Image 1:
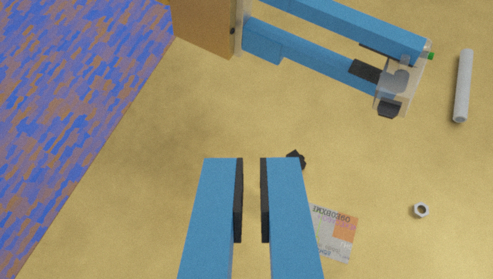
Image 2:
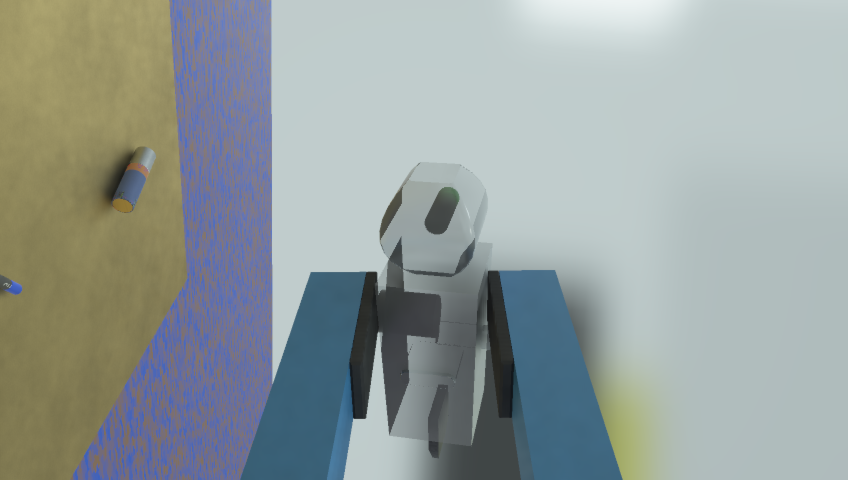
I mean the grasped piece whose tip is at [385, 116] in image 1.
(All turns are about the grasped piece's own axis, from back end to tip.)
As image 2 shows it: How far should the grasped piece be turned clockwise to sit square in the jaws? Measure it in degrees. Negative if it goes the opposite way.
-11
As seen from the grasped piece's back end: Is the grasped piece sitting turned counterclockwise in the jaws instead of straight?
no
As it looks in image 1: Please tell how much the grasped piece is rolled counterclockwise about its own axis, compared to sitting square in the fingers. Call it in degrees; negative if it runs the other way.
11
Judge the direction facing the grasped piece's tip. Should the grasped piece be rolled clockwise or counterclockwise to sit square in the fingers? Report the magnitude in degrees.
11 deg clockwise
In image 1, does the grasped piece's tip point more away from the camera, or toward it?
toward
